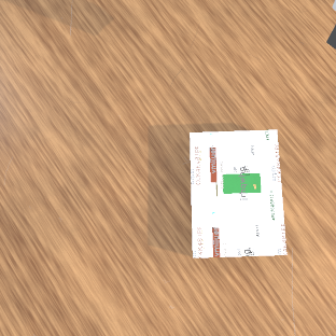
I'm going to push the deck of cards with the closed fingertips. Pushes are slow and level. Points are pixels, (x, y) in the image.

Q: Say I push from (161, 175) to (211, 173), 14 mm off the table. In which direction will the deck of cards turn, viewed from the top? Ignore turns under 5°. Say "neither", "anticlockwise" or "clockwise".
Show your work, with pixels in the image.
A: In the image, it goes mostly right.
The center of mass is at (235, 193).
The push's line passes above the center of mass.
Pushing right, above the center of mass, turns it clockwise.
Answer: clockwise
